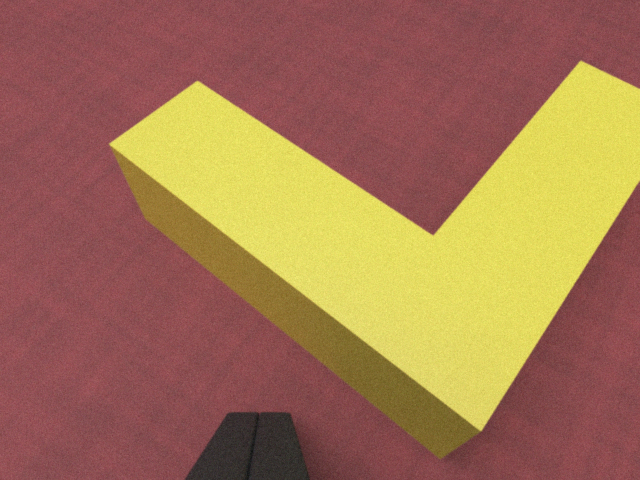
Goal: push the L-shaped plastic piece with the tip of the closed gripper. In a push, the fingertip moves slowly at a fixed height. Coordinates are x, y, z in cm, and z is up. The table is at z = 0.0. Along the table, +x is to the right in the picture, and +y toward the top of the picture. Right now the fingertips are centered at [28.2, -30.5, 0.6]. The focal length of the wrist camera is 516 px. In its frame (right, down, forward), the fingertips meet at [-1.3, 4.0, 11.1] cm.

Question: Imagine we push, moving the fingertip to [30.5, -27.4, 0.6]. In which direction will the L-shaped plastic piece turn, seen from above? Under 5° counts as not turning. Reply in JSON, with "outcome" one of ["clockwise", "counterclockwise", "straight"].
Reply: {"outcome": "straight"}
